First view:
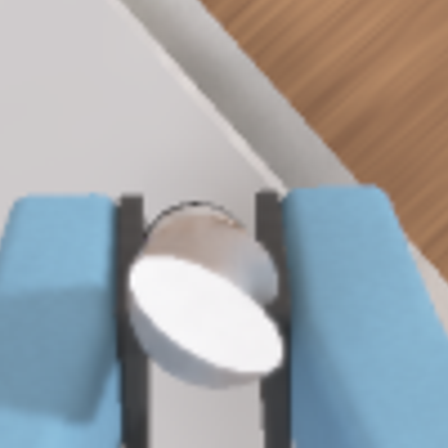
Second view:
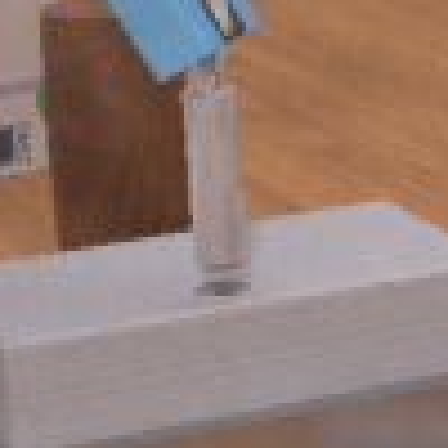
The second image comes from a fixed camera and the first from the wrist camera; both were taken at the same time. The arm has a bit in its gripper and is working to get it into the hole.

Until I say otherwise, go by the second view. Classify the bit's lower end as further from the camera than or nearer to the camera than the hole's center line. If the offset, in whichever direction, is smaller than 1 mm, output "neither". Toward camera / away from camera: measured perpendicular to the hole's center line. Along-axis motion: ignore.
neither
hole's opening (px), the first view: [195, 260]
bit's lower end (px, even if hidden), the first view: [196, 258]
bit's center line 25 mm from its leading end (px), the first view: [199, 271]
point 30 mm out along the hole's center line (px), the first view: [197, 275]
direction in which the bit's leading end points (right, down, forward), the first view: [-0.01, -0.07, 1.00]
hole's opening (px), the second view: [222, 288]
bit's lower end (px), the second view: [222, 265]
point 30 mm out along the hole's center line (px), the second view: [210, 134]
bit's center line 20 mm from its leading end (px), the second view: [214, 162]
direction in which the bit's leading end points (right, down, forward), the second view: [0.05, 0.97, 0.25]
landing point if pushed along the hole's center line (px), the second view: [224, 288]
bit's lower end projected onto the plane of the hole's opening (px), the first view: [196, 256]

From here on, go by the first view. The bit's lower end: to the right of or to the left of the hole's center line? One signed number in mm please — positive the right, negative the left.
0
